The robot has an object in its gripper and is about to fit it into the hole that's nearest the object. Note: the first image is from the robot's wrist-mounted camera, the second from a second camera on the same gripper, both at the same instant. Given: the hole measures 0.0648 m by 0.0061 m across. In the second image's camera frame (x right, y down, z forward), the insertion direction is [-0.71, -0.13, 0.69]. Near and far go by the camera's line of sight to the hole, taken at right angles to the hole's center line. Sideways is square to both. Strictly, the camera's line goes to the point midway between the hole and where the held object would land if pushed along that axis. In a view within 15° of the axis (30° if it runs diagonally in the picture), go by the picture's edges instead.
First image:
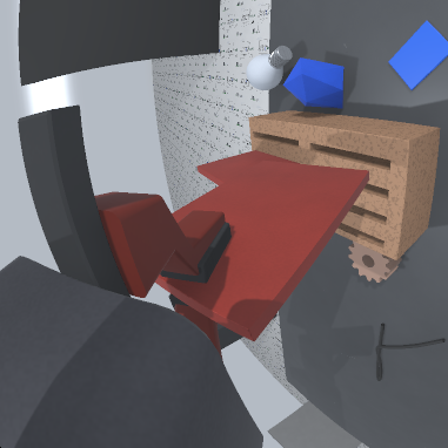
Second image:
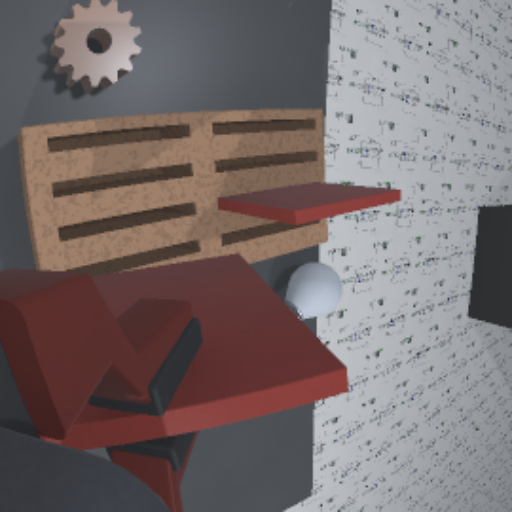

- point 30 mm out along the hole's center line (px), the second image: (160, 276)
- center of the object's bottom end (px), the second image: (158, 272)
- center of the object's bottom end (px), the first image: (311, 169)
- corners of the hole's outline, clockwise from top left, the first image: (309, 142), (390, 160), (390, 170), (309, 151)
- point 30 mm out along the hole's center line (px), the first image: (310, 167)
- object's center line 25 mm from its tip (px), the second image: (159, 292)
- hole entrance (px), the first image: (345, 154)
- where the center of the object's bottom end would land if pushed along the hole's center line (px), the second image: (134, 257)
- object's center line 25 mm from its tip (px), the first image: (288, 187)

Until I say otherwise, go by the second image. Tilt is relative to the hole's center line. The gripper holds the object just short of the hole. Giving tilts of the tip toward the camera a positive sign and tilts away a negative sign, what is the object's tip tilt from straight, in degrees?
-16°

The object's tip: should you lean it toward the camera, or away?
toward

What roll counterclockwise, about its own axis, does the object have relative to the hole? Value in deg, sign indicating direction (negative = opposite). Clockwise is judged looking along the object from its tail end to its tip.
1
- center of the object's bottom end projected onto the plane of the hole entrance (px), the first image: (346, 157)
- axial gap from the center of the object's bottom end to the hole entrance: 29.4 mm

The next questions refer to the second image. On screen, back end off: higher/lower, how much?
Lower, 12°

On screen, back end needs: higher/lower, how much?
Higher, 12°
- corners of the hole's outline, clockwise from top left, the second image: (65, 270), (199, 239), (201, 251), (68, 284)
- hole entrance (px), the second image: (136, 260)
